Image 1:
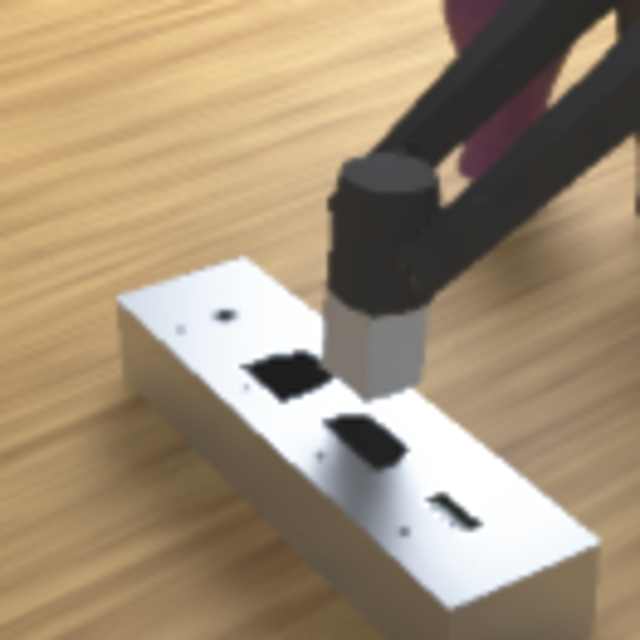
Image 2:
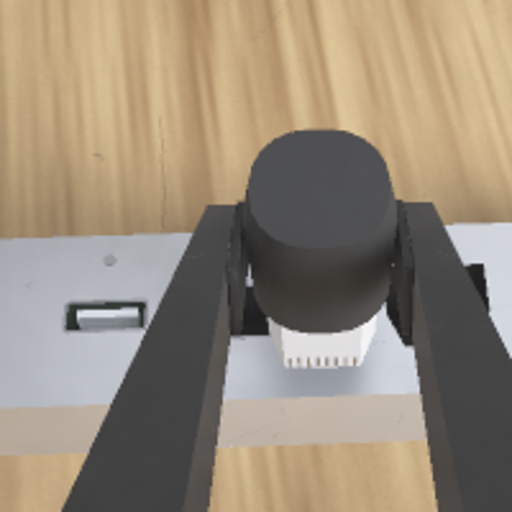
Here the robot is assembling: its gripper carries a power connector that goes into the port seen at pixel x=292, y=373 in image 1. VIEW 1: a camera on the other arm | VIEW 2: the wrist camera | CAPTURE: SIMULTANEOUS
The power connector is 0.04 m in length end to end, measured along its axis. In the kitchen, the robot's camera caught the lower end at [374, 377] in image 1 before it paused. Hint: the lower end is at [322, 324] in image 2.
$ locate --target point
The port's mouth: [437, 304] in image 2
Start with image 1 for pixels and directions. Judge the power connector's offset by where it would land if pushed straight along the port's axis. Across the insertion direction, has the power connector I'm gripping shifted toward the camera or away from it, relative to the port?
It has shifted toward the camera.
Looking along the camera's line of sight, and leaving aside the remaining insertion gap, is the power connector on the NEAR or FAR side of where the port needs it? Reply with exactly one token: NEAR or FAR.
NEAR
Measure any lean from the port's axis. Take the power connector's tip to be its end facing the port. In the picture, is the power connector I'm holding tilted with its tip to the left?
Yes
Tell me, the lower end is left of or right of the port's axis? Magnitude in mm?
15.1 mm right
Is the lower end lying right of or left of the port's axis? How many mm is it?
15.1 mm right
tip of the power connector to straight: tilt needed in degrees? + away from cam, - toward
+2°
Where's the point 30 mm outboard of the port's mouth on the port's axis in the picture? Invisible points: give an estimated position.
[287, 231]
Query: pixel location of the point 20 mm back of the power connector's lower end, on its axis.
[381, 278]
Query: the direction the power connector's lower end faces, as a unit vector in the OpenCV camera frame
[-0.06, 0.89, 0.45]
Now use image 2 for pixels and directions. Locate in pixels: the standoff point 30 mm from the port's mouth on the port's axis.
[456, 195]
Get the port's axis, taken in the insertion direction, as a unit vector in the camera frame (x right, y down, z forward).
[0.00, 0.51, 0.86]
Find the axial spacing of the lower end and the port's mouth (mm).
6.5
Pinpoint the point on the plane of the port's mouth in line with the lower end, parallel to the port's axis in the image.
[322, 344]
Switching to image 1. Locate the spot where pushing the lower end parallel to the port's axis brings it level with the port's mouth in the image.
[374, 407]
